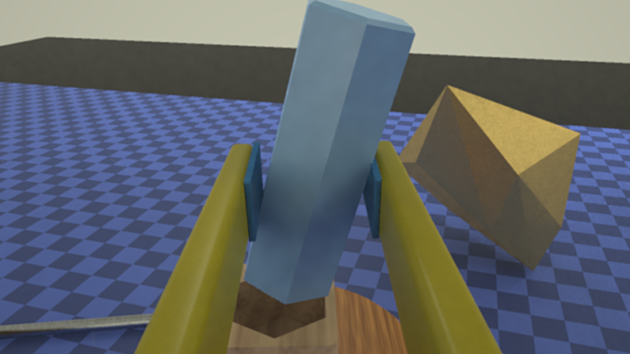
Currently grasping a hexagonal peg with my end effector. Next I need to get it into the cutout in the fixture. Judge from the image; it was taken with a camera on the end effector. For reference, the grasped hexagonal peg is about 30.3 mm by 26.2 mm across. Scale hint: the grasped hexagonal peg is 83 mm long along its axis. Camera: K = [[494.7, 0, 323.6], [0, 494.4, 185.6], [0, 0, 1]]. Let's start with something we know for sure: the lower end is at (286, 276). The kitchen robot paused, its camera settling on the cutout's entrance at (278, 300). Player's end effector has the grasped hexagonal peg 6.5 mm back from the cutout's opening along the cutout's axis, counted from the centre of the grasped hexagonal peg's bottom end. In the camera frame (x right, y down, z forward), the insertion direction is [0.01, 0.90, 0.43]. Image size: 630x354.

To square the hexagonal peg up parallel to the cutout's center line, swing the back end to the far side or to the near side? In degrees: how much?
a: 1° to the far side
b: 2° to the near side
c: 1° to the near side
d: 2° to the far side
d
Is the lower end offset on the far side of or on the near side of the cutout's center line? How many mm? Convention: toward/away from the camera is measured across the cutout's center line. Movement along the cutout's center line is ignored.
Far side, 4 mm
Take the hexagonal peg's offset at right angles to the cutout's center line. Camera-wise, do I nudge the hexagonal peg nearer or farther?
nearer
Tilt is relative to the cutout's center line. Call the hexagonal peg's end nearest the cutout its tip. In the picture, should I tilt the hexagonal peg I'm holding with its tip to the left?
No
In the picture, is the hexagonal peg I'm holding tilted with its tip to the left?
Yes
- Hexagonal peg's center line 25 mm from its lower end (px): (305, 209)
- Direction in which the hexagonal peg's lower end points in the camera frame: [-0.26, 0.87, 0.42]
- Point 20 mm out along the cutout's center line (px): (275, 246)
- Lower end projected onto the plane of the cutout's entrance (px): (287, 292)
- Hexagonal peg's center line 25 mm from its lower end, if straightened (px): (283, 206)
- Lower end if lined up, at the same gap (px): (277, 283)
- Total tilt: 15°
